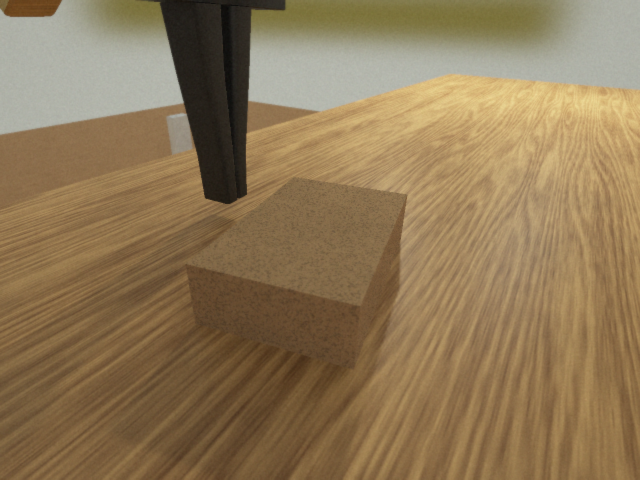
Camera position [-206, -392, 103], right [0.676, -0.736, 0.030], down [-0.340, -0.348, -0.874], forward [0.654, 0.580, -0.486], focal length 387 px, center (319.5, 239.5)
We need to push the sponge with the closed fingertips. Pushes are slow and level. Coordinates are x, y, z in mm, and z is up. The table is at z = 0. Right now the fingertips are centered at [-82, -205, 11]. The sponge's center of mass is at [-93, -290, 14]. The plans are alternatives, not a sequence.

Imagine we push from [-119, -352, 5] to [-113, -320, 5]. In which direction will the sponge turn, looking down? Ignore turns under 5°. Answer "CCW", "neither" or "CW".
CW

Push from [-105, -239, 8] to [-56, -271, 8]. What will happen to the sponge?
It slides, and turns clockwise by about 35° (seen from above).

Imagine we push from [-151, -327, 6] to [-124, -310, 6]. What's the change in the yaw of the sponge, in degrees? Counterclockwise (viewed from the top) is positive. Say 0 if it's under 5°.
0

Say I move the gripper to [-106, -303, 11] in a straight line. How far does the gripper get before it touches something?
About 40 mm

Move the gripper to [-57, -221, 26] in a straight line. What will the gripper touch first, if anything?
Nothing
